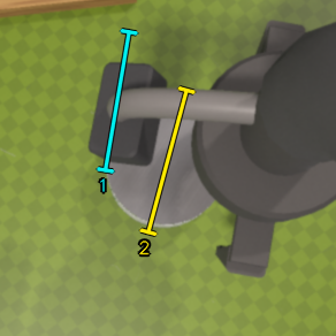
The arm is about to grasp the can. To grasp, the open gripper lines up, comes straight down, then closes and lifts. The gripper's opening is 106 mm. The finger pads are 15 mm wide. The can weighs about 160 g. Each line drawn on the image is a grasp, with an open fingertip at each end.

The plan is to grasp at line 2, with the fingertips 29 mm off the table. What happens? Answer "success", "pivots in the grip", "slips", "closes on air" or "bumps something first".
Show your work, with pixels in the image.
Open fingertips: [148, 232] and [186, 90]
Way in: clear.
The fingers overlap it by 6 mm from their tips.
Width at the pads: 84 mm
Once gripped, the pads press on it head-on.
Weight: about 160 g
Center of mass: [165, 168], 0 mm horizontally from the middle of where it's gripped
The pads can hold that.
Answer: success
